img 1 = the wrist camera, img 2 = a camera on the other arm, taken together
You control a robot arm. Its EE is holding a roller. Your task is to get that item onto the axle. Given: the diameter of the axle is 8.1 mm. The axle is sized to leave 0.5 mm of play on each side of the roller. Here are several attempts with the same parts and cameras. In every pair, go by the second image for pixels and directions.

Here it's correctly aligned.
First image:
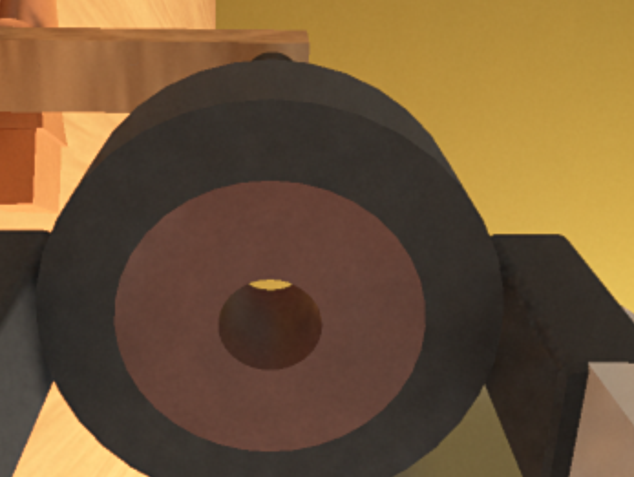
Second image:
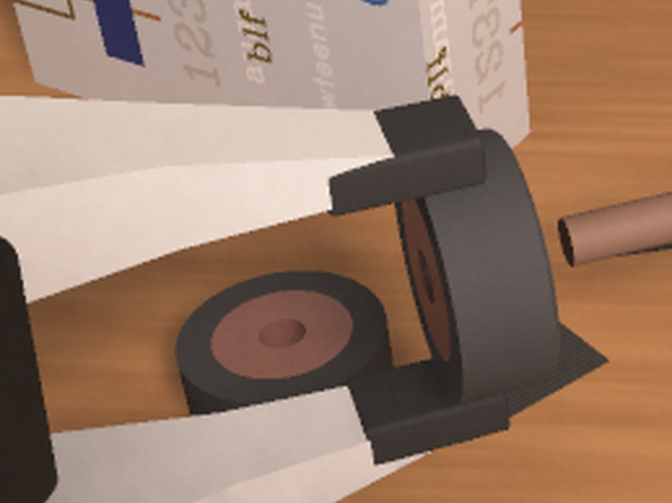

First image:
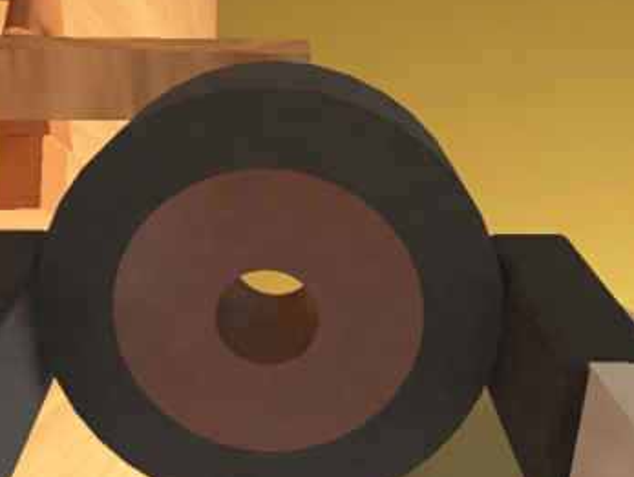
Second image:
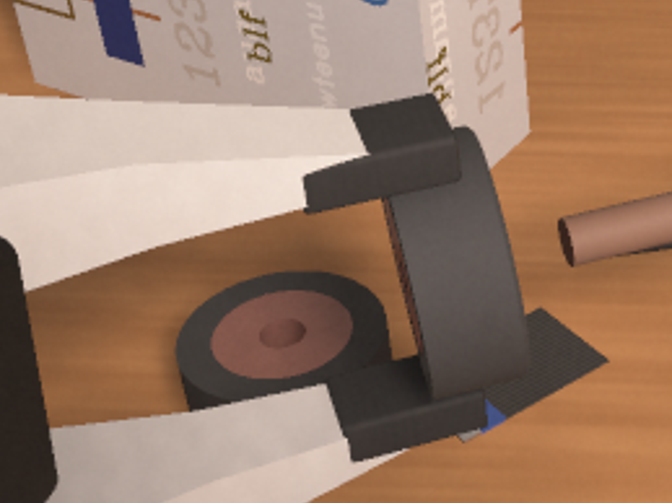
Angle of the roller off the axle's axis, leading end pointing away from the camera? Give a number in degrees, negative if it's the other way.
-5.1

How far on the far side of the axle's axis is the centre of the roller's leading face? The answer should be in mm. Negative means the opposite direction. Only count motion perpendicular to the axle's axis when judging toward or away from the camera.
+2
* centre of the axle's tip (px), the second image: x=566, y=242
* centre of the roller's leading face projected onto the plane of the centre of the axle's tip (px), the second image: x=562, y=235

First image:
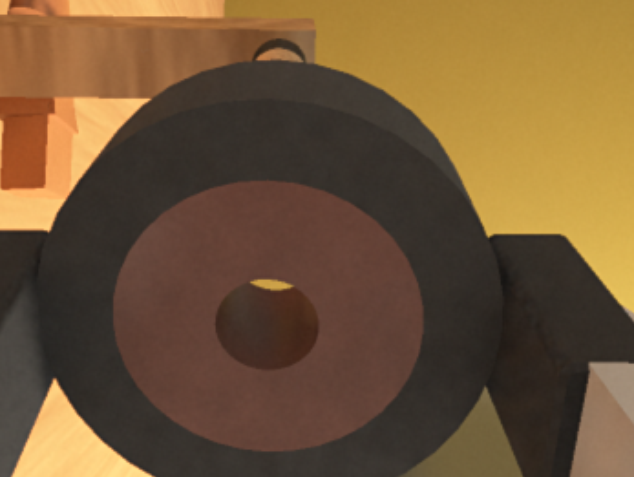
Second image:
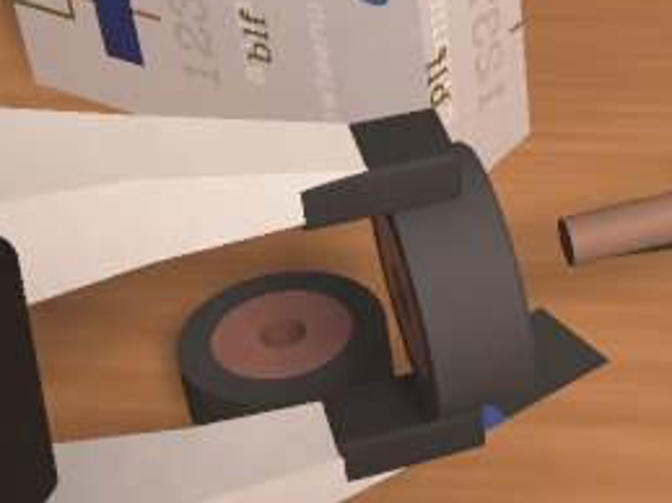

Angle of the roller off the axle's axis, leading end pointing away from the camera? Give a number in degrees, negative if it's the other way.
-1.4

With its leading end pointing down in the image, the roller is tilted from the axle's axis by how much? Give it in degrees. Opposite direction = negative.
-1.7

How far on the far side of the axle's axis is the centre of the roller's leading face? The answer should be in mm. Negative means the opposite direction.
-1
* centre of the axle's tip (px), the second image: x=566, y=242
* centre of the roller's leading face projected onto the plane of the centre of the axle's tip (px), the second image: x=569, y=248

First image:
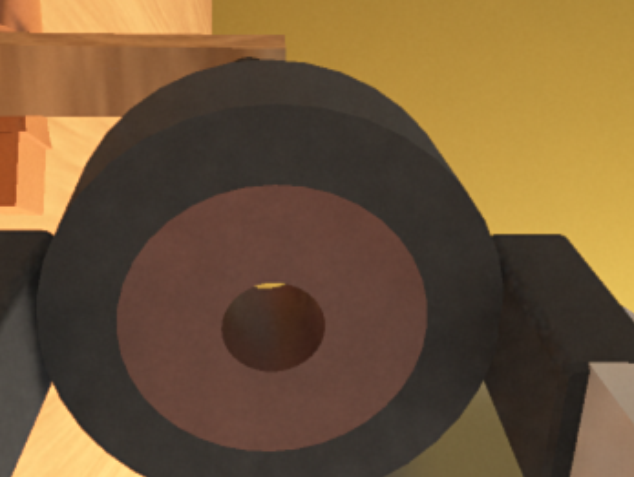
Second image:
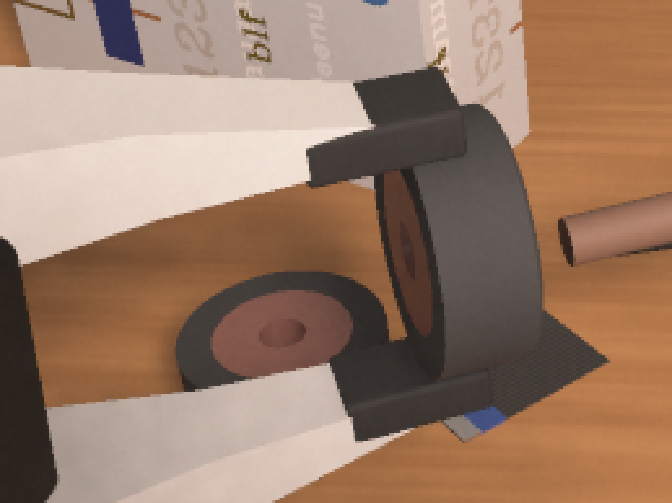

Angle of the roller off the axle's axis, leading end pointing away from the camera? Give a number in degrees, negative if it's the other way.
+2.9

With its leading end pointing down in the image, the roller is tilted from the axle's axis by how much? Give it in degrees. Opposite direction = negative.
+1.5

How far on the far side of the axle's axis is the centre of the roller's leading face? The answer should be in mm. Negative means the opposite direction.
-1
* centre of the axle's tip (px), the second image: x=566, y=242
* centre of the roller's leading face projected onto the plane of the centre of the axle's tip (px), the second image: x=561, y=216

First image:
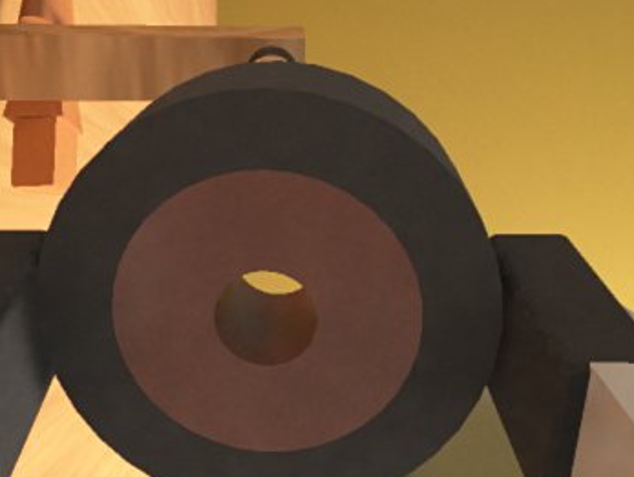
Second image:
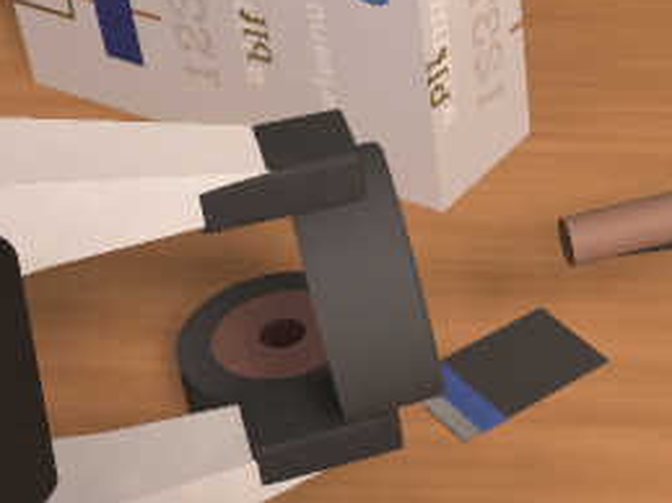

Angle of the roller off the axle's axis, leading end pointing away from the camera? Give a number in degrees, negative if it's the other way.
-5.5

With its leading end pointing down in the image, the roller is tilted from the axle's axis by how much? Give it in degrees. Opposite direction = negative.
-1.0

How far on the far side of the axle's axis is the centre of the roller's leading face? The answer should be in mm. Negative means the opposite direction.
+1
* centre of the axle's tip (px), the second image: x=566, y=242
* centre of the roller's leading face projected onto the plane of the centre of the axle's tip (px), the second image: x=562, y=231

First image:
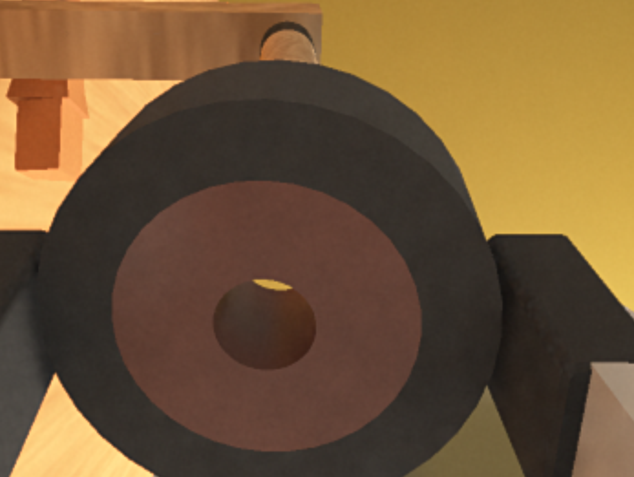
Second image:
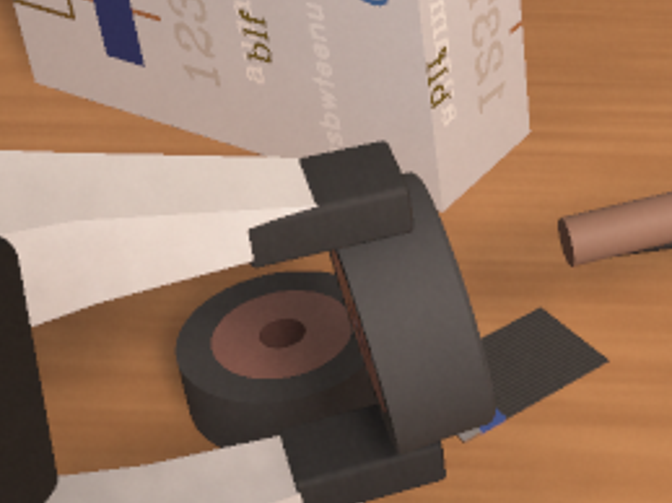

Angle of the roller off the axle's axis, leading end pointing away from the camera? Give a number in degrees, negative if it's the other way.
-3.0

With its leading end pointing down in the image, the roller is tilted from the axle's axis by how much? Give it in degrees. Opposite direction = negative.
-4.1

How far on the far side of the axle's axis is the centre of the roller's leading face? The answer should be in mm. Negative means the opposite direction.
-2
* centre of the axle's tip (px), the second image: x=566, y=242
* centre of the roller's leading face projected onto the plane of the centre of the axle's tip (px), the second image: x=574, y=266
